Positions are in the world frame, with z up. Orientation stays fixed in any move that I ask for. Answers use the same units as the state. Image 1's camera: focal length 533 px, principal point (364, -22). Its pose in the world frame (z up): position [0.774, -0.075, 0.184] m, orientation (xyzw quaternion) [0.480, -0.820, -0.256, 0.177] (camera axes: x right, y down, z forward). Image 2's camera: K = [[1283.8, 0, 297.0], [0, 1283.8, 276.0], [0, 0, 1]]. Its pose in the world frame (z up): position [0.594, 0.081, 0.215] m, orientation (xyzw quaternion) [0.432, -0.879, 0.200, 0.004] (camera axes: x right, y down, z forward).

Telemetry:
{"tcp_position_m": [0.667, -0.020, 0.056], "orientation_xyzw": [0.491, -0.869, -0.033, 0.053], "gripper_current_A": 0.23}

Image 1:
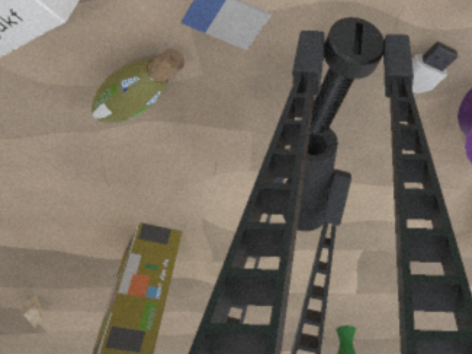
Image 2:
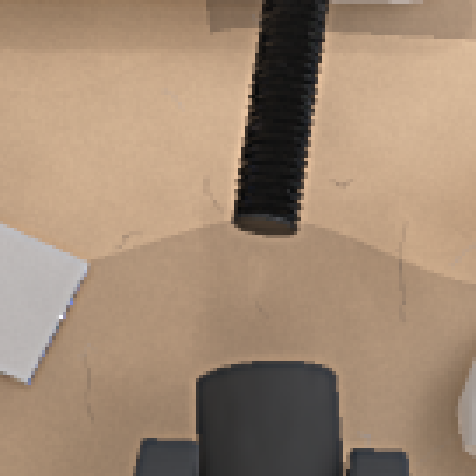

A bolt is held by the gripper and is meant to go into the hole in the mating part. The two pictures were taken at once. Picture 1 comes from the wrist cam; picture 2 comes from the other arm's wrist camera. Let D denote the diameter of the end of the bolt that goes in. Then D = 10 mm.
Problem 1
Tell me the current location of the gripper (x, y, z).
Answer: [0.667, -0.020, 0.056]
